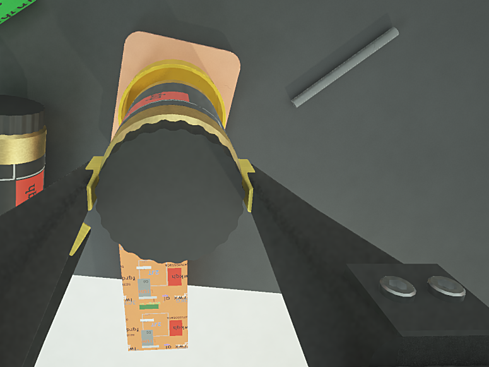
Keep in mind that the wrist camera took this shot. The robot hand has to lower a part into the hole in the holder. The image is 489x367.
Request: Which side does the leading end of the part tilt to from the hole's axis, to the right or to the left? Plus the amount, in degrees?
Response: 0°

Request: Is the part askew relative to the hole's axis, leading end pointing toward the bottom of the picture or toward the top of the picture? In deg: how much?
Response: 0°
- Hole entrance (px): (172, 119)
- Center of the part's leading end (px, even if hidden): (172, 124)
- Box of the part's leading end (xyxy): [131, 82, 213, 163]
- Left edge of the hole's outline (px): (121, 120)
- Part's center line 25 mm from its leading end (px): (172, 136)
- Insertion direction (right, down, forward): [-0.06, -0.36, 0.93]
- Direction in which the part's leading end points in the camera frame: [-0.05, -0.36, 0.93]

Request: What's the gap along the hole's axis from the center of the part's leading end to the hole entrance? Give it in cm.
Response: Can't tell exactly from nearly end-on: roughly 0.6 to 3 cm. A side view would help.
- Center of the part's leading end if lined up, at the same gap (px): (172, 123)
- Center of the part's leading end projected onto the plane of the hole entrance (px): (172, 120)
